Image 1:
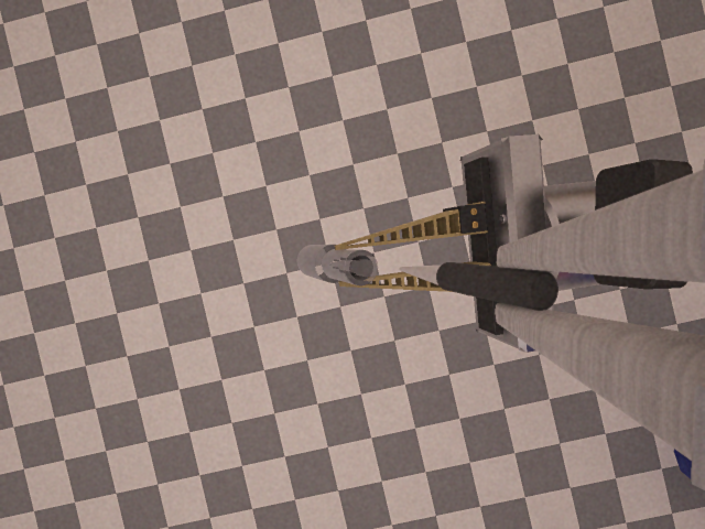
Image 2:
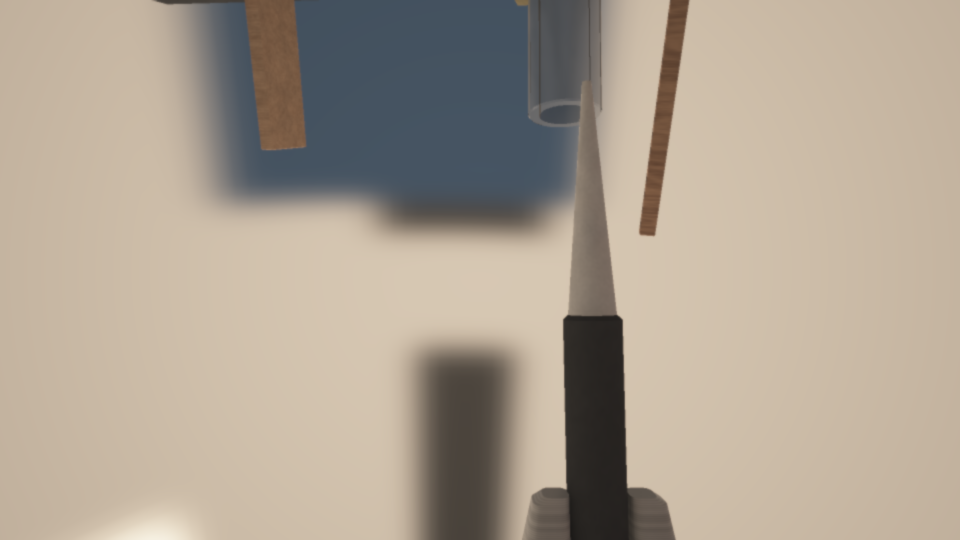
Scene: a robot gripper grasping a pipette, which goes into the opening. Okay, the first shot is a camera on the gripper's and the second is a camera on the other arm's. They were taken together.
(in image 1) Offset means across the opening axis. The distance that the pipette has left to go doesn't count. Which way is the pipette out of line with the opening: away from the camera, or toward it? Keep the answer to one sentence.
It is out of line away from the camera.
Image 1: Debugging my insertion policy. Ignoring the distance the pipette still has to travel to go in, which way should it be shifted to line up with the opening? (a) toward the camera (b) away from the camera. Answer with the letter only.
a
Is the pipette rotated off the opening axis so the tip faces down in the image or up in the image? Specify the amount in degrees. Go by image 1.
up, 1 degree
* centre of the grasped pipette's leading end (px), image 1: (400, 268)
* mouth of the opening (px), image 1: (361, 267)
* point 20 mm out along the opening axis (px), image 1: (374, 269)
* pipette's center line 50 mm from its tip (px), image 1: (447, 276)
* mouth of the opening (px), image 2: (564, 114)
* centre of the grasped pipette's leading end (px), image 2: (586, 82)
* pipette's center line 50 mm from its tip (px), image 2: (592, 314)
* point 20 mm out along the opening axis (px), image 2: (565, 190)
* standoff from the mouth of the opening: 1.3 mm
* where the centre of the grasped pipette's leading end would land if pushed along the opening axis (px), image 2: (586, 76)
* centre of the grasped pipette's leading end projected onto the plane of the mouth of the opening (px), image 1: (399, 268)
